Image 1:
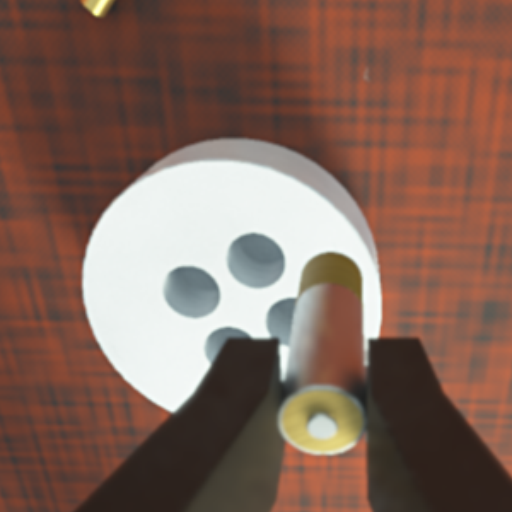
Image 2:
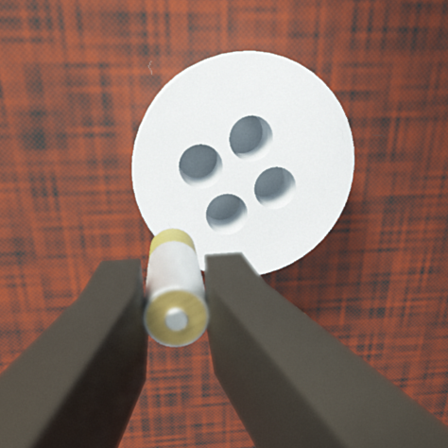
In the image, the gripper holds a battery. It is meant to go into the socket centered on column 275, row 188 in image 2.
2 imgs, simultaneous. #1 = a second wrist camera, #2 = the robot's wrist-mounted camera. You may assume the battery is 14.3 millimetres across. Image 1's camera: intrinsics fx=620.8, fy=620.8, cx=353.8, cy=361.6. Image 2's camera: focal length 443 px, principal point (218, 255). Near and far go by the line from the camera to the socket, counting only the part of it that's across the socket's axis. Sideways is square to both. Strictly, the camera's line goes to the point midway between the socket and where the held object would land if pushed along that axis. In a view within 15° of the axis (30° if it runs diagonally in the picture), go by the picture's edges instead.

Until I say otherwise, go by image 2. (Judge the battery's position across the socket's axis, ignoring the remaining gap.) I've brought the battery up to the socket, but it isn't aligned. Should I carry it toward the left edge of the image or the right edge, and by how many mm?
The right edge, 40 mm
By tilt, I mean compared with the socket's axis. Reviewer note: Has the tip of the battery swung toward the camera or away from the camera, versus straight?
The tip has swung 3° away from the camera.
